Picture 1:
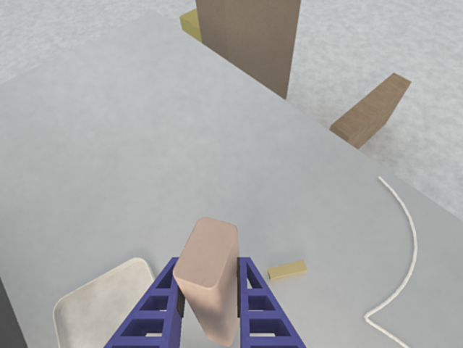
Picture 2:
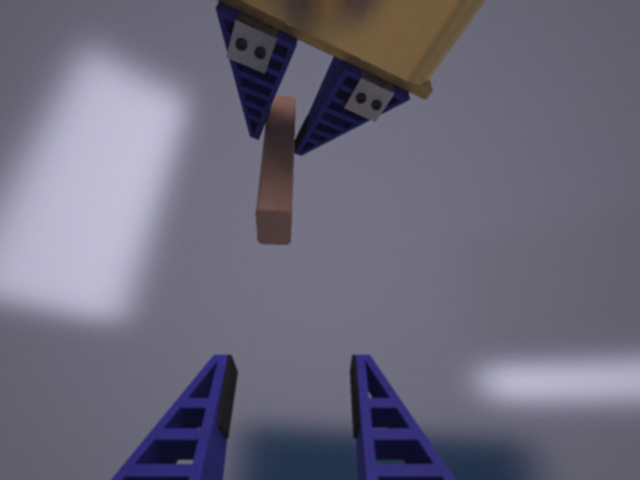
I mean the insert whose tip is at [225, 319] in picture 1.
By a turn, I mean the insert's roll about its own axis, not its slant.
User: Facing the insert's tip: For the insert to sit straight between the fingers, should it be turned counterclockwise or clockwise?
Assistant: clockwise
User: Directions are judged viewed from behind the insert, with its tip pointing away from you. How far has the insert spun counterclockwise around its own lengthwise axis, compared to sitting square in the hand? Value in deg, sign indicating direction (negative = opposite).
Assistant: -19
